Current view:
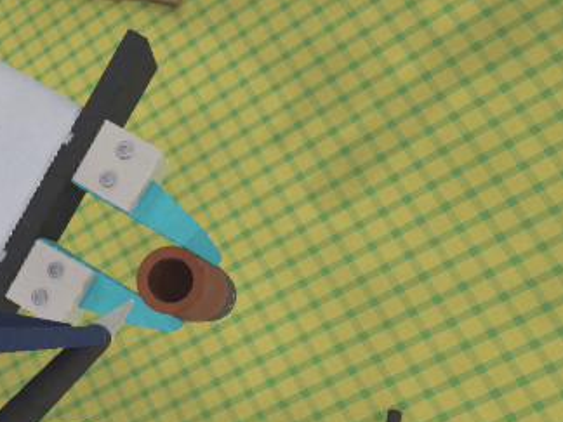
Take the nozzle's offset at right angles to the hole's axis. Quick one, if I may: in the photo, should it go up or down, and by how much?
Up, 4.7 mm

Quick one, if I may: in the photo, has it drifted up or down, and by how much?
Down, 4.7 mm

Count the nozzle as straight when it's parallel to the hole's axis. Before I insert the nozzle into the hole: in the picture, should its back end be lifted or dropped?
Lifted

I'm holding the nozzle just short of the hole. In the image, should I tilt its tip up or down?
Down

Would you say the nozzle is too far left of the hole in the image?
Yes

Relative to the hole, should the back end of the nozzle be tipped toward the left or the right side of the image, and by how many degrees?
Toward the right side, 12 degrees

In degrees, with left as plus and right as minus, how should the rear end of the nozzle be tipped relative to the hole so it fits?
-12°
